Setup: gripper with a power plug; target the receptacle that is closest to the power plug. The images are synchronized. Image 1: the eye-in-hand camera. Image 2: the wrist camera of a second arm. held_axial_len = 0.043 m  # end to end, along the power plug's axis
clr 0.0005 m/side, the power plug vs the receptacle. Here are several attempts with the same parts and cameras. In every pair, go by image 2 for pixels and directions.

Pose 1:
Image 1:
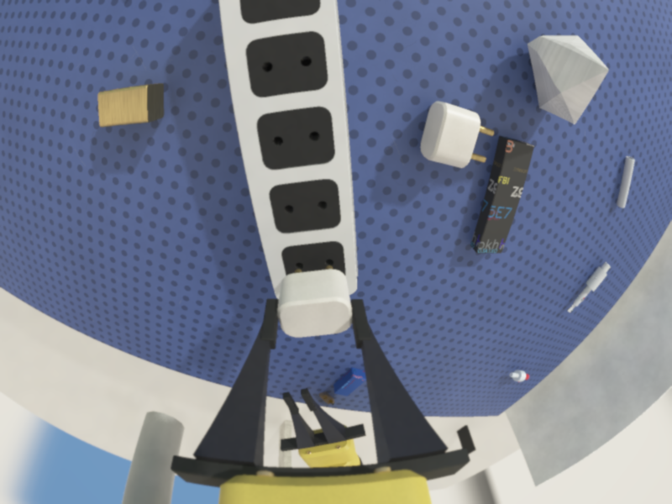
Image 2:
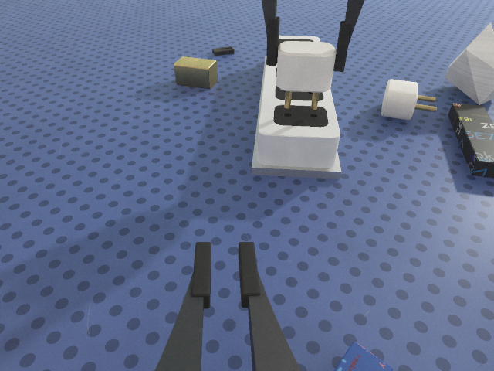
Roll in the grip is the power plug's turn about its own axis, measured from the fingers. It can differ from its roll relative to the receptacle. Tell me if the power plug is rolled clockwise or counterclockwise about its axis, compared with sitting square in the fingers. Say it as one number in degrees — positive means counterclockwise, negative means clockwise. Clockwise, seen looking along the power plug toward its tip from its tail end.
8.5

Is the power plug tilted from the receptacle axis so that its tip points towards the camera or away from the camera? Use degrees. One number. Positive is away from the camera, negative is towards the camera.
-0.2

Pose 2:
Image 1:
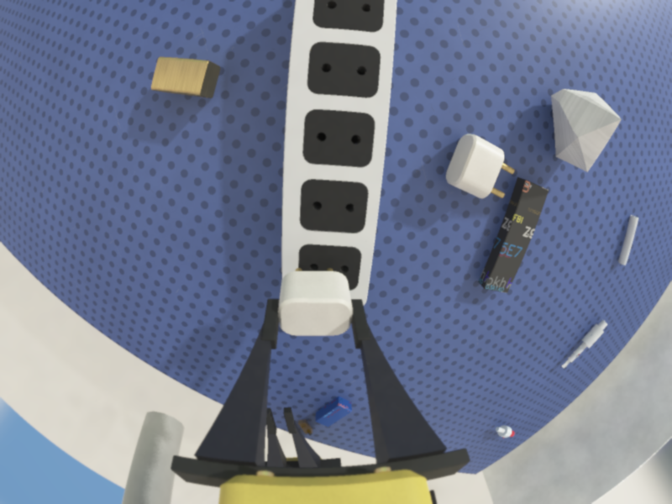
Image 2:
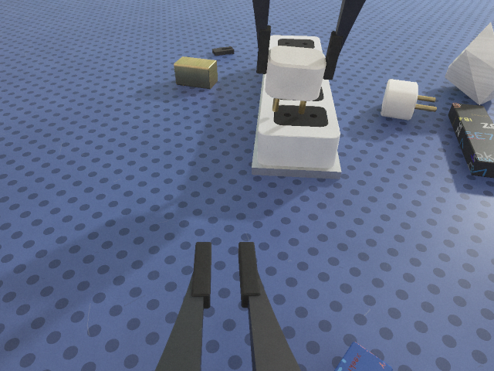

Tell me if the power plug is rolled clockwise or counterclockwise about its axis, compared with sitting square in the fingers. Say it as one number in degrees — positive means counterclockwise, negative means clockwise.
0.0

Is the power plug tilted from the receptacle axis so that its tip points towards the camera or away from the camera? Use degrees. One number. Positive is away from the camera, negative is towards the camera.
7.6

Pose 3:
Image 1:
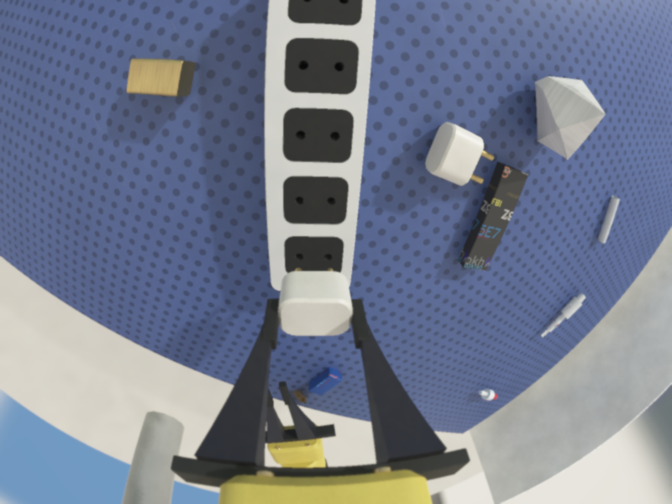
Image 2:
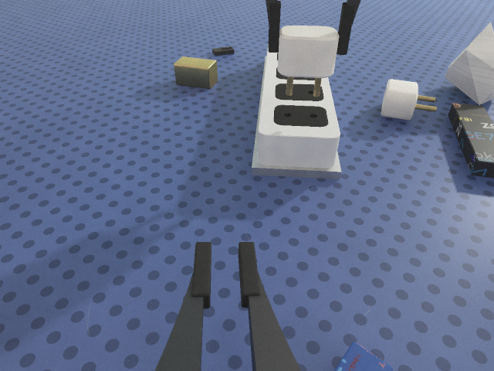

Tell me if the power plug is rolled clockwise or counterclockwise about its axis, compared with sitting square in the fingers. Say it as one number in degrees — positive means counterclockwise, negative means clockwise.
0.0

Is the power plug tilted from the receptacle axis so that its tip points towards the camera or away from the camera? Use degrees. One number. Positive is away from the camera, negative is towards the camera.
0.0

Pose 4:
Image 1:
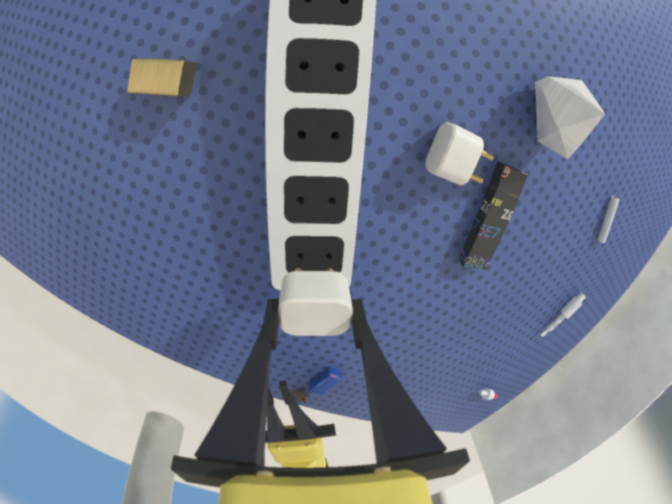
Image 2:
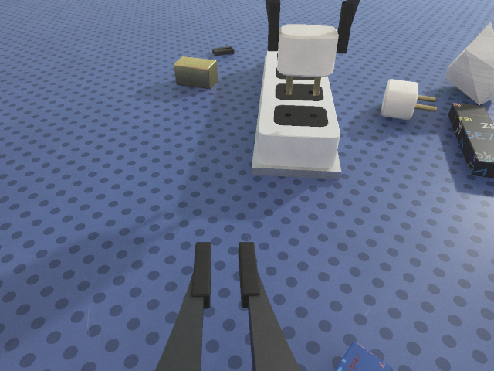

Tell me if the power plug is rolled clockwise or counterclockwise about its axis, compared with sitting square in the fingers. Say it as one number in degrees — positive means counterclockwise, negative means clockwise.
0.0

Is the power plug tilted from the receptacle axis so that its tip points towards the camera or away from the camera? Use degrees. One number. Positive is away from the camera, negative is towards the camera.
-0.1

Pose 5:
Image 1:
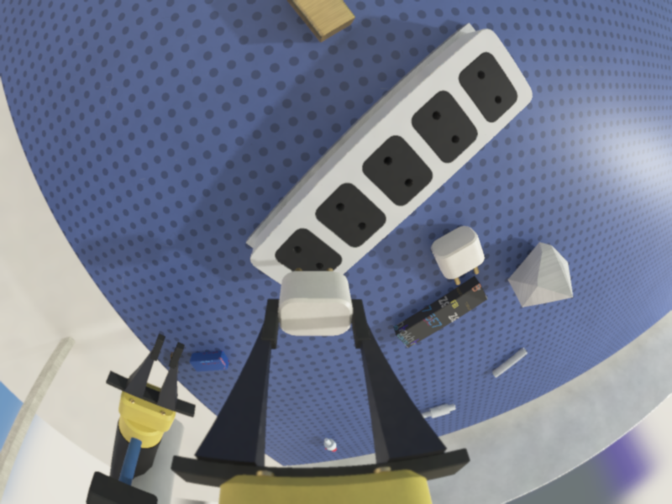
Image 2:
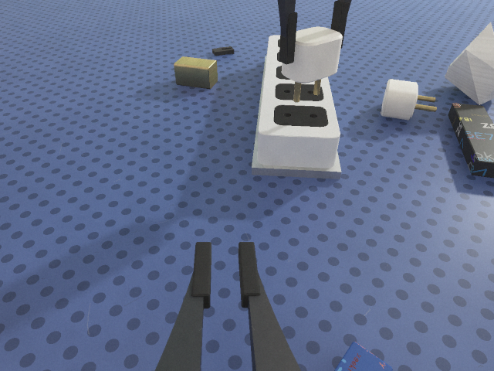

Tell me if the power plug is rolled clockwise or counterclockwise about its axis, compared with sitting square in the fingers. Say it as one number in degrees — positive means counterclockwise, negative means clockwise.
0.0

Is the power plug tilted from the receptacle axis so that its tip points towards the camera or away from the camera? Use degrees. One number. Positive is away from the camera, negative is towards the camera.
0.0
